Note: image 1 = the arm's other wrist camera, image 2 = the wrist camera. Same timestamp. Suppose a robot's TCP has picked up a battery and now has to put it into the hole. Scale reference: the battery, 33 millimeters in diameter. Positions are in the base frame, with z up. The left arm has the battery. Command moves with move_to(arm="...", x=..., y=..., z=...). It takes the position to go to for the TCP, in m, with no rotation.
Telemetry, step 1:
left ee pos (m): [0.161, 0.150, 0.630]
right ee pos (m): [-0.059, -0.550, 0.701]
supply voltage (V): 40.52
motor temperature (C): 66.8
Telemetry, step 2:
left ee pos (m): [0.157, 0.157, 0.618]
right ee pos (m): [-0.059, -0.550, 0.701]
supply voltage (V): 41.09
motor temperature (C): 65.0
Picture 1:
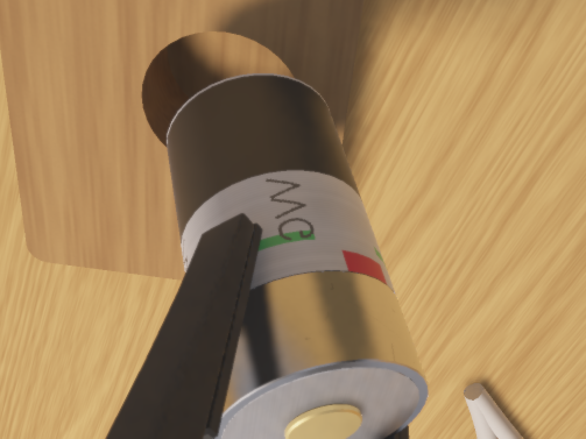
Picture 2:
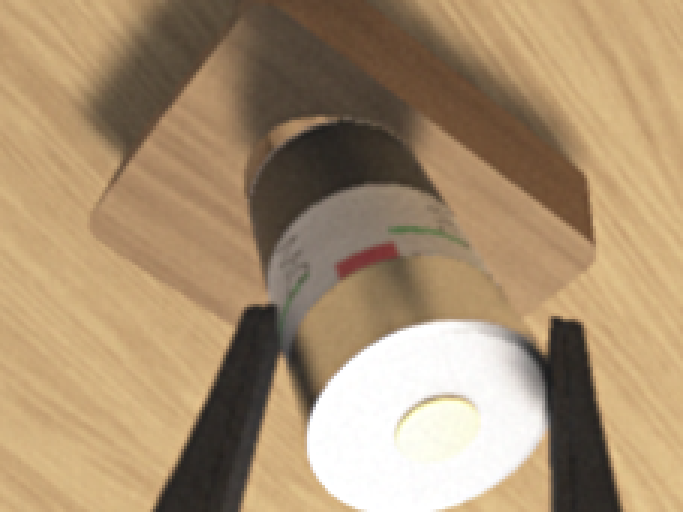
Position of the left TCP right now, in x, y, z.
[0.157, 0.157, 0.618]

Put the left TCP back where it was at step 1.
move_to(arm="left", x=0.161, y=0.150, z=0.630)

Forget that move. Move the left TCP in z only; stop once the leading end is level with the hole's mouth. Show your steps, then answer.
Now at [0.157, 0.157, 0.618]
Move by [0.000, 0.000, -0.012]
x: 0.157 + 0.000 = 0.157
y: 0.157 + 0.000 = 0.157
z: 0.618 - 0.012 = 0.606
=> move_to(arm="left", x=0.157, y=0.157, z=0.606)

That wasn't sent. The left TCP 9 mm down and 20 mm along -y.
move_to(arm="left", x=0.157, y=0.137, z=0.609)
